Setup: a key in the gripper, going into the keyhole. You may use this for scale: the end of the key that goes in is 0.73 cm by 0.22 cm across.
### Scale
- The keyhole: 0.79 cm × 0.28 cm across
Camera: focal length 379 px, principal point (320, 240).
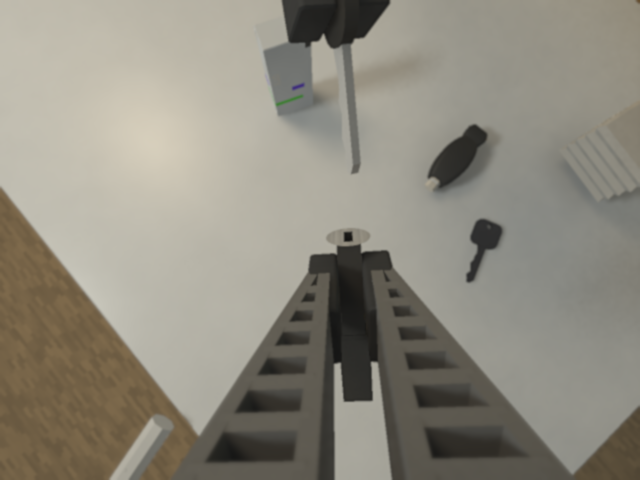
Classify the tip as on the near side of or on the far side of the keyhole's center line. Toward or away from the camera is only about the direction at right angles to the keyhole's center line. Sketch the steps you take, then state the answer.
Tip at (353, 172), keyhole at (348, 236)
Gap along the axis ≈ 20.0 mm
Pushed straight in, it lands at (356, 240)
Its miss has a component of 4.5 px to the near side
Scale that way ≈ 1.37 px/mm
Offset = 4.5 / 1.37 = 3.3 mm
=> near side
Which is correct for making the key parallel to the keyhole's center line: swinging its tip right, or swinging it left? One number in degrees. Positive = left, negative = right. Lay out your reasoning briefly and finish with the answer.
Tip at (353, 172)
30 mm back along its center line: (341, 49)
If it were straight, that would be at (346, 48)
The difference has a component of 5.0 px left
At about 4.23 px/mm, that's 5.0 / 4.23 = 1.2 mm
Its back end leans asin(1.2 / 30) = 2° that way, so its tip points right
=> 2
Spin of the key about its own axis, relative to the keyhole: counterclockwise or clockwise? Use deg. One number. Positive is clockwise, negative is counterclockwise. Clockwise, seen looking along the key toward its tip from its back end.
-18
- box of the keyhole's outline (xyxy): [343, 231, 353, 242]
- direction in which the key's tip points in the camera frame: [0.12, 0.91, 0.40]
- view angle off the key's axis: 76°
